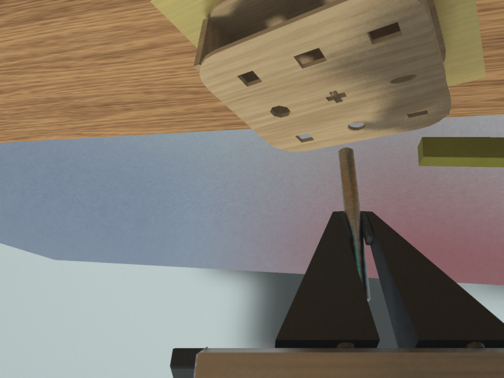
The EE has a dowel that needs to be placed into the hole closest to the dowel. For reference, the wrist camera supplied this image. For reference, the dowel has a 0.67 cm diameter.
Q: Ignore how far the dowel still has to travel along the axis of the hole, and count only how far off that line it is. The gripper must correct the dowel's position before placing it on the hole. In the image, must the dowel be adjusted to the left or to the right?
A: To the right
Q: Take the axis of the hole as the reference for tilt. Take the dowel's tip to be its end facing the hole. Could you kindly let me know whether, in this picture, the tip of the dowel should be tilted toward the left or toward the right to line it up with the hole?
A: The tip should be tilted toward the right.
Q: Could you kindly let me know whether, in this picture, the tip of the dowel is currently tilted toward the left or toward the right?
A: The tip is tilted toward the left.
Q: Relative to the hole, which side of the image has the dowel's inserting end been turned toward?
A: Left
